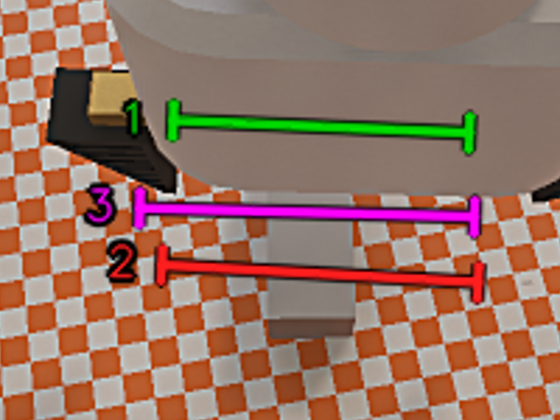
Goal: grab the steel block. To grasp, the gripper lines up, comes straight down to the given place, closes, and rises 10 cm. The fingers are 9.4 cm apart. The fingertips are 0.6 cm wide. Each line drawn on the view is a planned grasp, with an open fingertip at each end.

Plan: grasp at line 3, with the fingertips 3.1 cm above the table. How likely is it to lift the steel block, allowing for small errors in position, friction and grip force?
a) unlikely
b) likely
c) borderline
a
